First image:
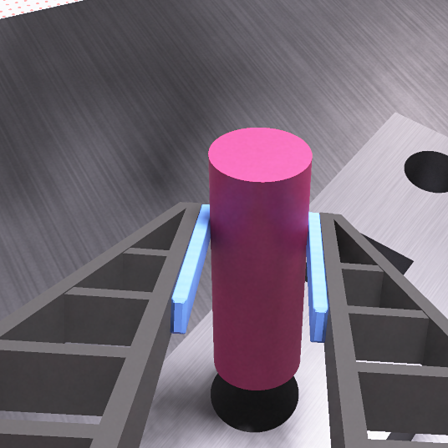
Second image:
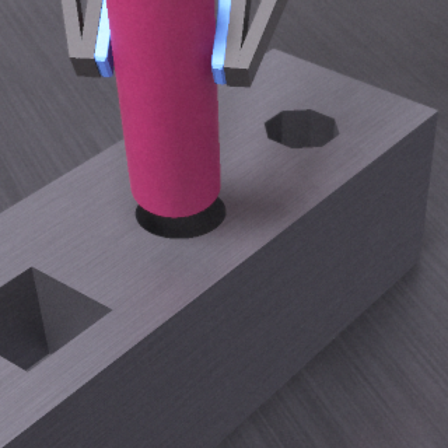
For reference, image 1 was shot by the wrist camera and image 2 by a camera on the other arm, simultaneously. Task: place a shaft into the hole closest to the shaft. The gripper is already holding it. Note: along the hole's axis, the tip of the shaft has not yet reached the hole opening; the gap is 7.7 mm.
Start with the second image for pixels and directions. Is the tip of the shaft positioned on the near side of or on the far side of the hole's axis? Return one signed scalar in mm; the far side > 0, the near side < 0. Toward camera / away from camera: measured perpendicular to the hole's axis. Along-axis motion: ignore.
-2.7
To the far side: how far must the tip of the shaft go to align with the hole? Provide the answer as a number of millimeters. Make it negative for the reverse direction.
2.7
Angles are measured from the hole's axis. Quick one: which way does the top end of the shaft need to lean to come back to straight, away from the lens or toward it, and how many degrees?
Away from the lens, 11.8°
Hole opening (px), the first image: (255, 392)
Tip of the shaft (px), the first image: (257, 358)
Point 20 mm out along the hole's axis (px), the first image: (259, 332)
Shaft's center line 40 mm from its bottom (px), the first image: (260, 177)
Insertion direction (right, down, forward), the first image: [-0.11, 0.66, 0.74]
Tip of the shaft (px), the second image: (175, 184)
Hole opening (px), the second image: (180, 211)
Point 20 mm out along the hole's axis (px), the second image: (173, 113)
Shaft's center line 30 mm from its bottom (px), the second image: (164, 42)
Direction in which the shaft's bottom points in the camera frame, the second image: [-0.06, 0.54, 0.84]
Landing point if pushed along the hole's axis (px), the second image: (178, 220)
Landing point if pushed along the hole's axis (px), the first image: (255, 380)
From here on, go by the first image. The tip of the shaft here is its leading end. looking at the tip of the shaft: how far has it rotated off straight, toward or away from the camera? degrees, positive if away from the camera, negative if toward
-11.6°
